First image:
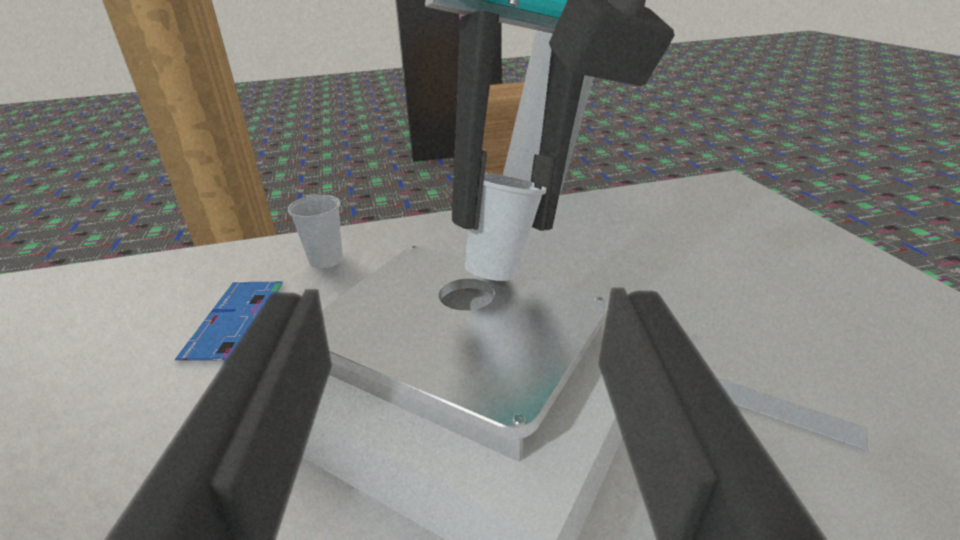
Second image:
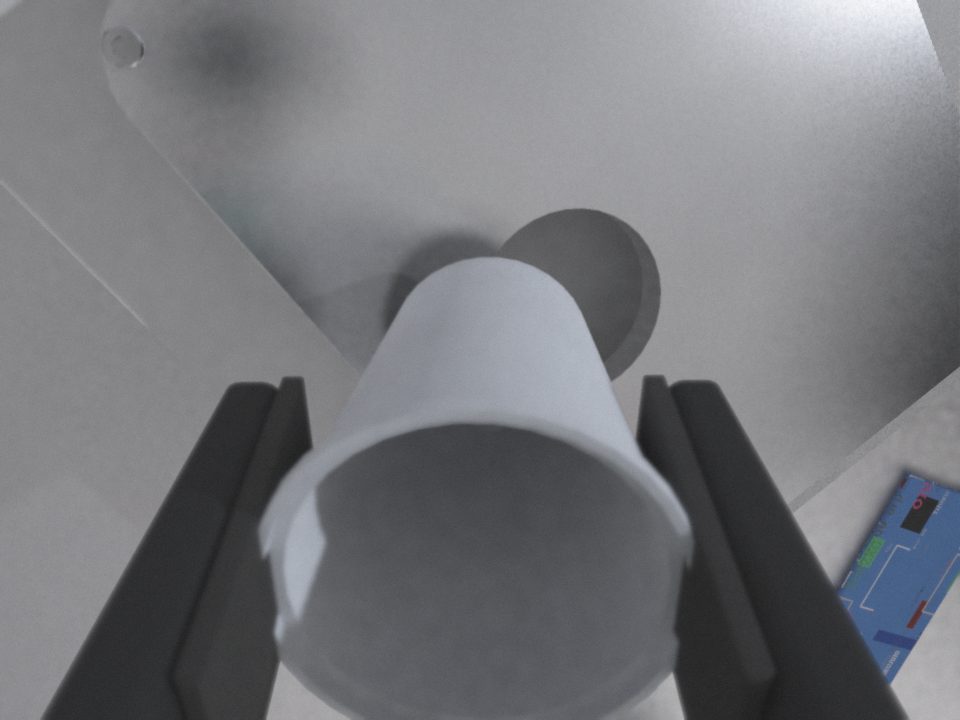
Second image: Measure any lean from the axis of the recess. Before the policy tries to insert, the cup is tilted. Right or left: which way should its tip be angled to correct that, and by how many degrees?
Left, 17 degrees
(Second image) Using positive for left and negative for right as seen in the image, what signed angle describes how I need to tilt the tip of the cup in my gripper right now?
17°
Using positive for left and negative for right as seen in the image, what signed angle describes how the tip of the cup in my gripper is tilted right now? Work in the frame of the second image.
-17°
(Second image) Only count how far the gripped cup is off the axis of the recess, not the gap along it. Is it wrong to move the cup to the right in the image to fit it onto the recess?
No
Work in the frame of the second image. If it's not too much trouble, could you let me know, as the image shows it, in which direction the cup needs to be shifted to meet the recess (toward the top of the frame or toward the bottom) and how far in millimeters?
Toward the top of the frame, 2.9 mm
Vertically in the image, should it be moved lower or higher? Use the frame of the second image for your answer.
Higher
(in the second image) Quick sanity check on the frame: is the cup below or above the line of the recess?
Below
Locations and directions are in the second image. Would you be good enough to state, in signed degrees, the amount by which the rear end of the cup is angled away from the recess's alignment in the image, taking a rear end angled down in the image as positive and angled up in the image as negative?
+8°
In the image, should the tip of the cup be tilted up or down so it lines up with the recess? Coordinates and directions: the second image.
down
